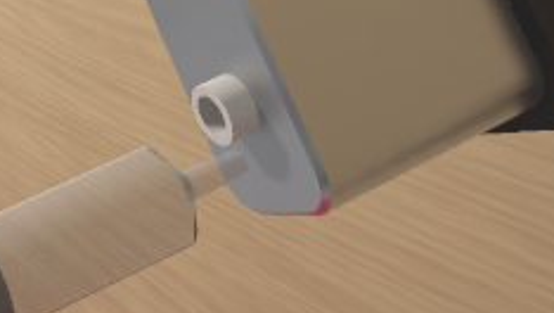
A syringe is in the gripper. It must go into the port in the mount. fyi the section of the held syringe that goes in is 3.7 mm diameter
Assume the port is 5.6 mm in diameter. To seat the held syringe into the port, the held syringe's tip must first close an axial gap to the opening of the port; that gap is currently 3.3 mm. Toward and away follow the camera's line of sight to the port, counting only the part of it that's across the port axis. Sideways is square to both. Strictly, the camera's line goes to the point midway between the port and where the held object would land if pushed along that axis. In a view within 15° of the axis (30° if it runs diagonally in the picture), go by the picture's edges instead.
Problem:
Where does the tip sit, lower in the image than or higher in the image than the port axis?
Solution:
lower

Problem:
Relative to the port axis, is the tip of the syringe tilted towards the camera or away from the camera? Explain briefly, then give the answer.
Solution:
If it were straight, the syringe would be seen about 61° from end-on
It's seen about 64° from end-on
Its back end leans 64 - 61 = 3° away from the camera, so its tip points towards the camera
Final answer: towards

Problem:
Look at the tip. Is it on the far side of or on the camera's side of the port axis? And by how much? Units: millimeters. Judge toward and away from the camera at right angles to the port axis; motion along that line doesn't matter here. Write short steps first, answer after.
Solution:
Tip at [240, 161], port at [211, 115]
Gap along the axis ≈ 3.3 mm
Pushed straight in, it lands at [261, 151]
Its miss has a component of 27.3 px towards the camera
Scale that way ≈ 3.86 px/mm
Offset = 27.3 / 3.86 = 7.1 mm
Final answer: 7.1 mm to the camera's side

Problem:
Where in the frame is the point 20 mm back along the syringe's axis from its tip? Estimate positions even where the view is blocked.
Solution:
[102, 226]

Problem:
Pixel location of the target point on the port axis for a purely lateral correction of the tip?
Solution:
[191, 125]
